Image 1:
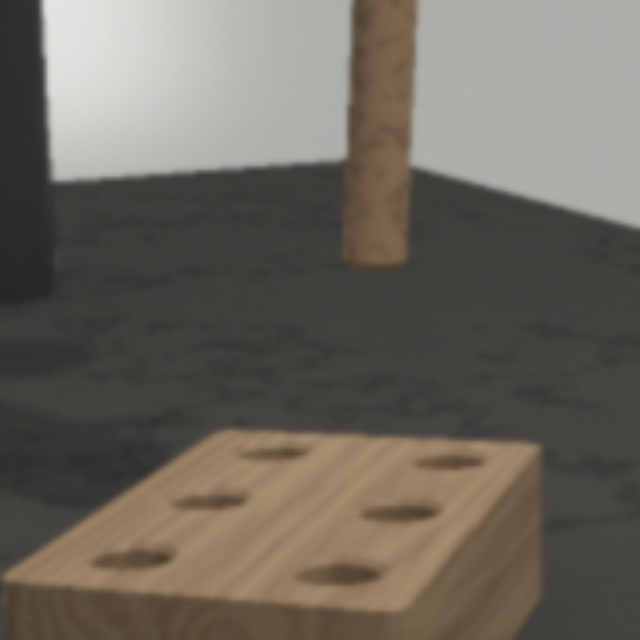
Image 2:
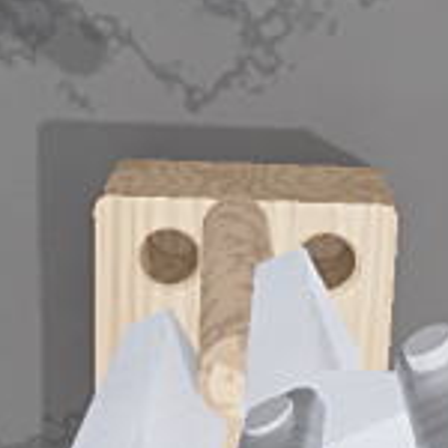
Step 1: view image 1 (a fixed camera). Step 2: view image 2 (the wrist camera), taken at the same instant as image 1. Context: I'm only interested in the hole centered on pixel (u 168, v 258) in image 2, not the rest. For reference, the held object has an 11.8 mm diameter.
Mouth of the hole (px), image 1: [272, 450]
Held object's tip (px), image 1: [374, 266]
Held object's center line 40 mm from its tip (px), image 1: [383, 45]
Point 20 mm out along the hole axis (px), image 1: [268, 343]
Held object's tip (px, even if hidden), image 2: [235, 225]
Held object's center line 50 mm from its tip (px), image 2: [243, 339]
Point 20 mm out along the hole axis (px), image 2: [158, 296]
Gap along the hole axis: 31.2 mm
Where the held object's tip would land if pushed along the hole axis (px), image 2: [241, 174]
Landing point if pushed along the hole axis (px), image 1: [377, 429]
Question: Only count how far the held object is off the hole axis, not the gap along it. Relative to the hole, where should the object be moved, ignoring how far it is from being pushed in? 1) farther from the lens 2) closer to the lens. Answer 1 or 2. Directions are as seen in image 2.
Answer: 1
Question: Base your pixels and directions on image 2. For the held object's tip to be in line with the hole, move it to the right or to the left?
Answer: Left
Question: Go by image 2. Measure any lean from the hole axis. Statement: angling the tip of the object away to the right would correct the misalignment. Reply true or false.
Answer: true
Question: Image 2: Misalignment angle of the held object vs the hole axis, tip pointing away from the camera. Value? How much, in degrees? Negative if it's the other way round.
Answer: 2
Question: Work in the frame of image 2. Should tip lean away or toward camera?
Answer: toward
